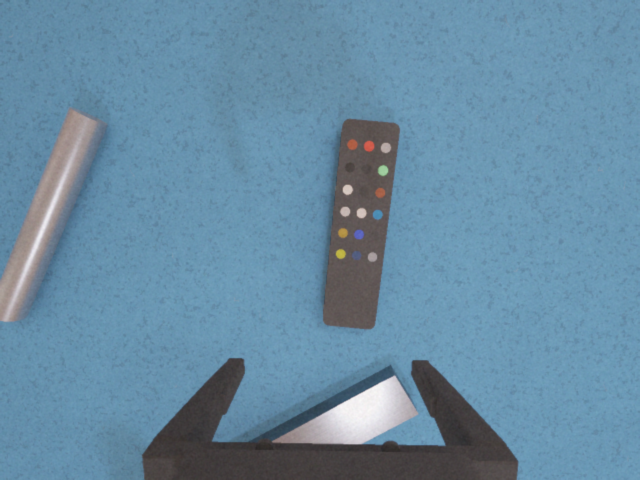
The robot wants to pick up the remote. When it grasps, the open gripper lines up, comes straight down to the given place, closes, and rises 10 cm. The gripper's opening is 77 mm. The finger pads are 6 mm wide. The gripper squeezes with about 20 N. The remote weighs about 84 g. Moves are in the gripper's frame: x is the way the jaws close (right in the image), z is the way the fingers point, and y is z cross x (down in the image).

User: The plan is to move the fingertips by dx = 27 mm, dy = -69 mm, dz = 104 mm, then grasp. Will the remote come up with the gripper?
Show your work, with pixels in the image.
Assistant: Open fingertips: (312, 209) and (413, 208)
Their height above the table: 8 mm
Way in: clear.
The fingers overlap it by 9 mm from their tips.
Width at the pads: 41 mm
Once gripped, the pads press on it about 5° from head-on.
Weight: about 84 g
Center of mass: (358, 228), 14 mm horizontally from the middle of where it's gripped
The pads can hold that.
Answer: Yes
